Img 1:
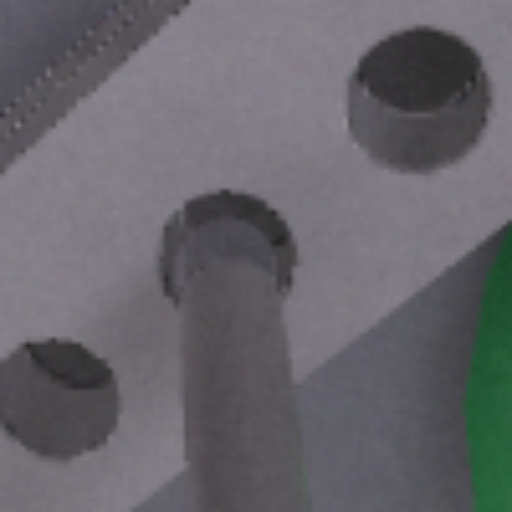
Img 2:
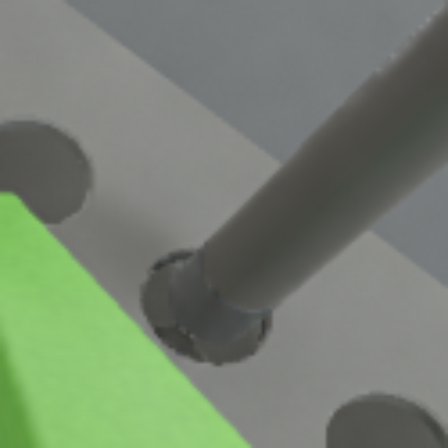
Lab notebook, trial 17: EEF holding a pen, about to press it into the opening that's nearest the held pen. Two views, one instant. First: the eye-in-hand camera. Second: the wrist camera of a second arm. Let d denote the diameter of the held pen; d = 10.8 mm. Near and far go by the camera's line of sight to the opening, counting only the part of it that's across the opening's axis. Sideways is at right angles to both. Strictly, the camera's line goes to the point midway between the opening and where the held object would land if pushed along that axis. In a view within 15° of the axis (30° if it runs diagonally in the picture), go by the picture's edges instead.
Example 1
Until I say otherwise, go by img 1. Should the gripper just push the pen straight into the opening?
Not yet. Swing the pen's back end 7 deg left, pivoting on its leading end. Then push it straight in.
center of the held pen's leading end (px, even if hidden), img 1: x=226, y=263
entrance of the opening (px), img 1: x=226, y=261
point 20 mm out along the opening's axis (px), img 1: x=210, y=337
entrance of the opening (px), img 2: x=206, y=305
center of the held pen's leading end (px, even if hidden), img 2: x=210, y=302
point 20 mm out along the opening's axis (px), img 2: x=269, y=225
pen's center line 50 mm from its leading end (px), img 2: x=399, y=128
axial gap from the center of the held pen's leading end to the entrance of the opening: 0.9 mm
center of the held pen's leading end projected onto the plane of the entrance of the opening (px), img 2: x=207, y=305
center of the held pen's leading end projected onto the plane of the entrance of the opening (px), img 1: x=226, y=260
